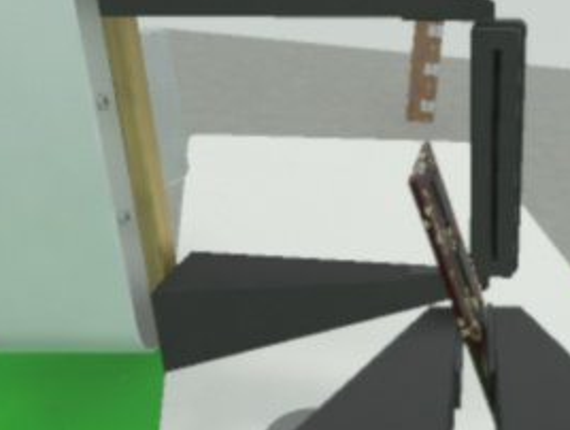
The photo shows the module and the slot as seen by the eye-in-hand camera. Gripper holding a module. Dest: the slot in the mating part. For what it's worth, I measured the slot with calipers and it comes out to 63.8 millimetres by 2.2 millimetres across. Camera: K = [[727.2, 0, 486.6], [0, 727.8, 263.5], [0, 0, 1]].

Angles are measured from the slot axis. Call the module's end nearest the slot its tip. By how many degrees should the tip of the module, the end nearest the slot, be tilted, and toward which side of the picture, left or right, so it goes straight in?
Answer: 3.8° to the right
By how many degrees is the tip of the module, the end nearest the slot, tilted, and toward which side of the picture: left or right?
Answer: 3.8° to the left
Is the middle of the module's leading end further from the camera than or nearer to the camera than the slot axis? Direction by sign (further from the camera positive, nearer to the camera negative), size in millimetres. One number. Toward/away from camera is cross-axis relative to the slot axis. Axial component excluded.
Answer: 8.2
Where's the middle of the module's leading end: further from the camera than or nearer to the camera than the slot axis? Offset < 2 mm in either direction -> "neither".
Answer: further
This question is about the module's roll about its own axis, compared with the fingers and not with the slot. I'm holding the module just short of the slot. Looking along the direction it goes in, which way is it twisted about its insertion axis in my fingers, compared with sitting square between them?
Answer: Counterclockwise
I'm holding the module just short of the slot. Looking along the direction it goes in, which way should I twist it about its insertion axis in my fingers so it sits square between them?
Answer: Clockwise
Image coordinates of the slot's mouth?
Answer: x=494, y=162
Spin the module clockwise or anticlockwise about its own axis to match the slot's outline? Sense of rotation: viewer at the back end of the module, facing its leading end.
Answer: clockwise
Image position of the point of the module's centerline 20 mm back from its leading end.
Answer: x=474, y=323
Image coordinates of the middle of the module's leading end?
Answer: x=474, y=283
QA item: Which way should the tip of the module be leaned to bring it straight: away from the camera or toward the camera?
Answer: The tip should be leaned 3.4° toward the camera.
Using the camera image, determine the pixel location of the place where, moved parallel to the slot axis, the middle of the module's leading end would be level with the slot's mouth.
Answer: x=493, y=189
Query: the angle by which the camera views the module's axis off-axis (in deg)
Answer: 21.5
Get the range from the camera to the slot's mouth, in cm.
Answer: 21.7 cm
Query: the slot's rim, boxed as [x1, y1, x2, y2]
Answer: [489, 52, 500, 260]
